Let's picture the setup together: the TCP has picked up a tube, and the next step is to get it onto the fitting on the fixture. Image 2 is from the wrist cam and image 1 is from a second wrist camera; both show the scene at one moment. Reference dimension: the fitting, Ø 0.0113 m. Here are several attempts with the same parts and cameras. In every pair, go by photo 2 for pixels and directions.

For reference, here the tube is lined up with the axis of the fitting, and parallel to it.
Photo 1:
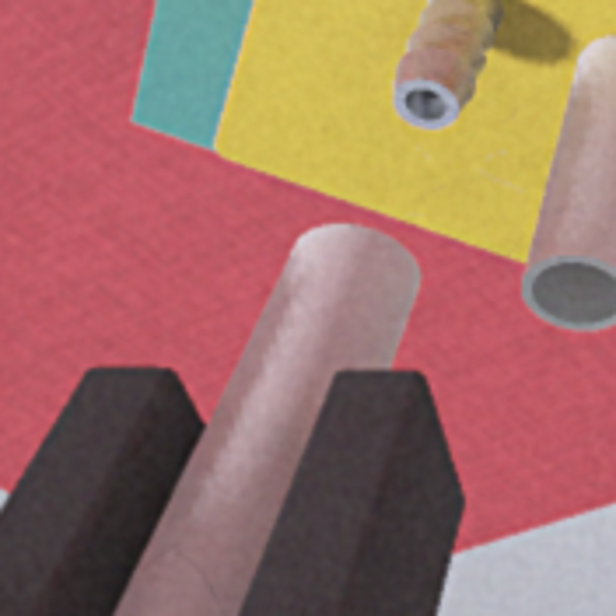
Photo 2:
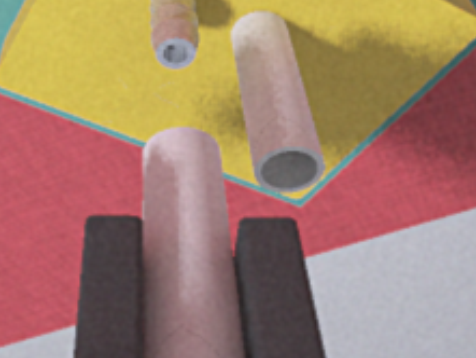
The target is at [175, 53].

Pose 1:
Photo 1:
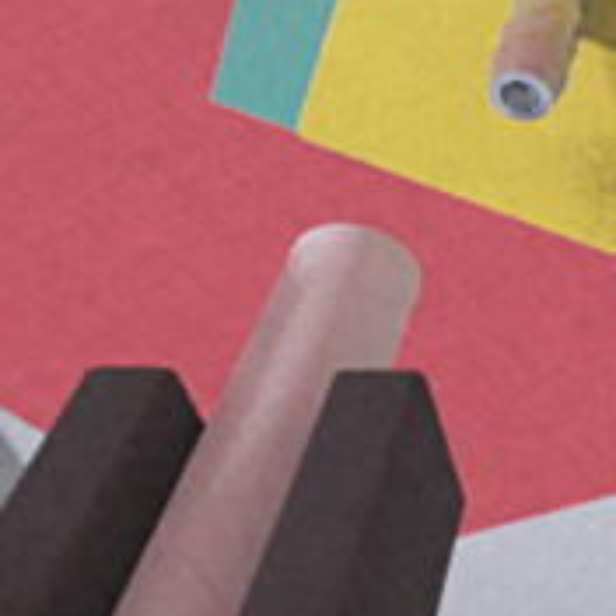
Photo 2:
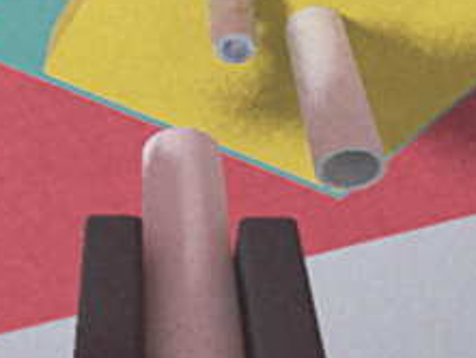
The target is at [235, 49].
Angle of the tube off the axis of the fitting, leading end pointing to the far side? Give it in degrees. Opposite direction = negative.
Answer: +1.5

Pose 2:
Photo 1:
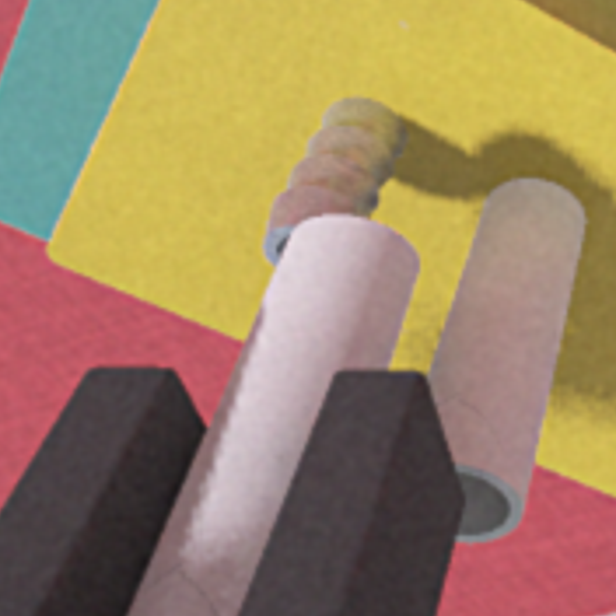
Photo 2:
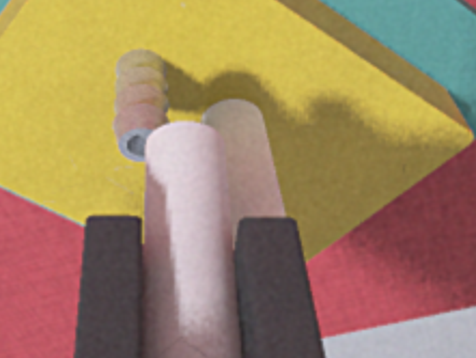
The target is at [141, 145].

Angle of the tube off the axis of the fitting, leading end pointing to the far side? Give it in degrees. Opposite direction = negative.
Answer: -10.0

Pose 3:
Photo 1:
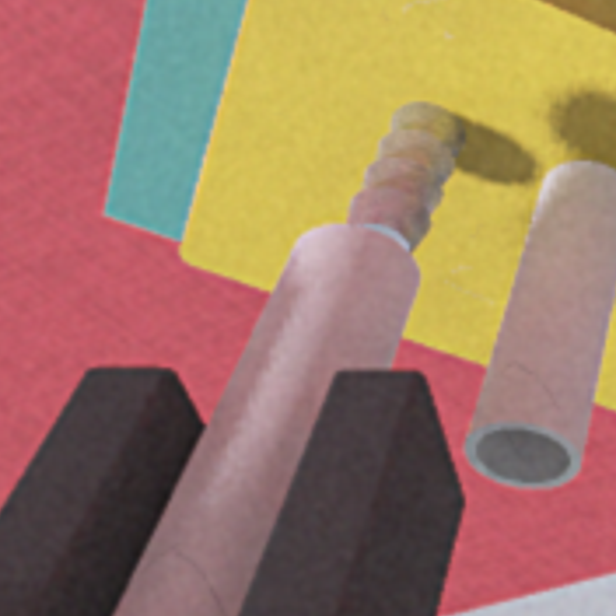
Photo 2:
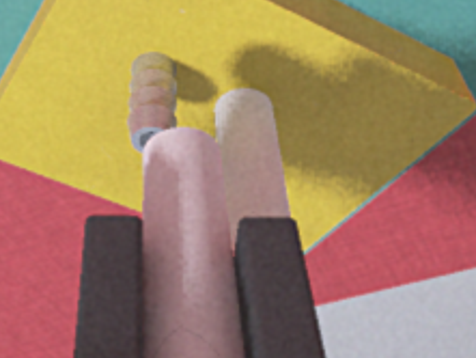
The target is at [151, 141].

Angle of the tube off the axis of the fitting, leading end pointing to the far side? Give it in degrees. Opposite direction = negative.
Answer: 0.0

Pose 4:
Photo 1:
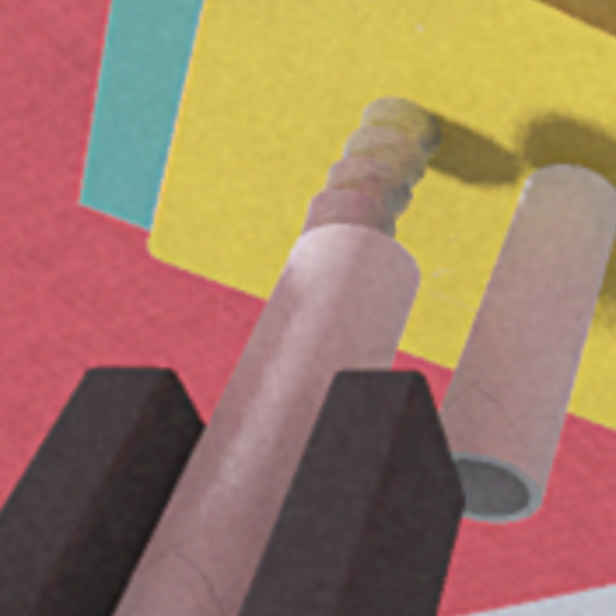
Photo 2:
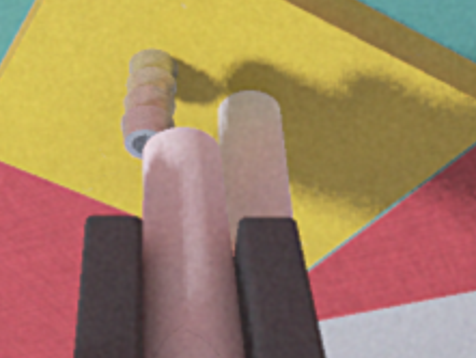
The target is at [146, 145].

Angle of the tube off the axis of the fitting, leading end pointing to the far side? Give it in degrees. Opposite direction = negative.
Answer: +0.5
